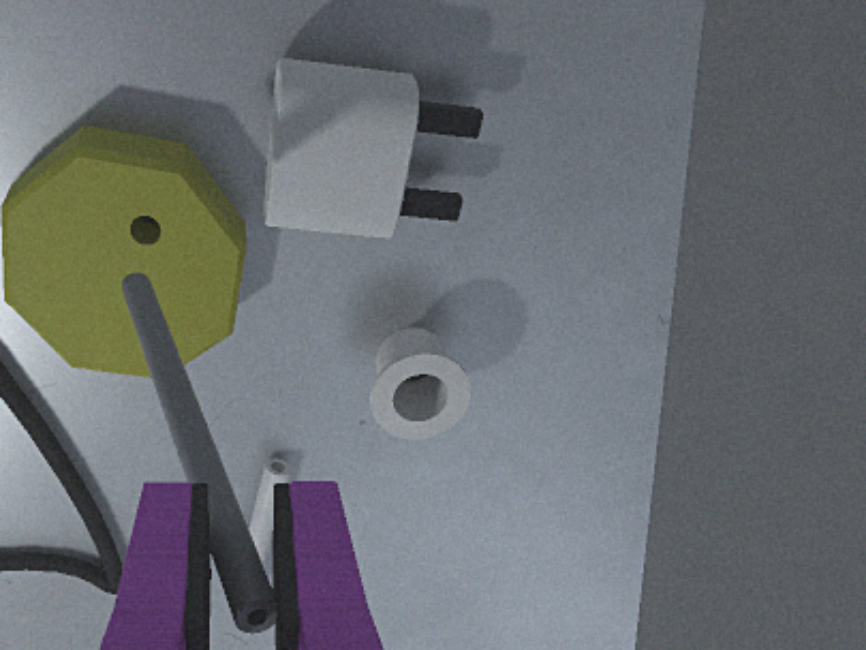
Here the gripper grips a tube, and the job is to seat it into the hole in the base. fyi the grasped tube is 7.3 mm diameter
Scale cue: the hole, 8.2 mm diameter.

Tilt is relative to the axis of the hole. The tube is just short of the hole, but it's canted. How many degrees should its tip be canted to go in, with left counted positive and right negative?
-13°
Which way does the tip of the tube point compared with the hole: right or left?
Left
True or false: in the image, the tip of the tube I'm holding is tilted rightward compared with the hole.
False
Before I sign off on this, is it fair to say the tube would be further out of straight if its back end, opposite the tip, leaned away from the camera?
No
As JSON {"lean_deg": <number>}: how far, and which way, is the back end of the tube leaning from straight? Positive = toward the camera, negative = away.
{"lean_deg": 5}
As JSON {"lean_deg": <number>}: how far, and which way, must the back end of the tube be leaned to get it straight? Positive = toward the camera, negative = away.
{"lean_deg": -5}
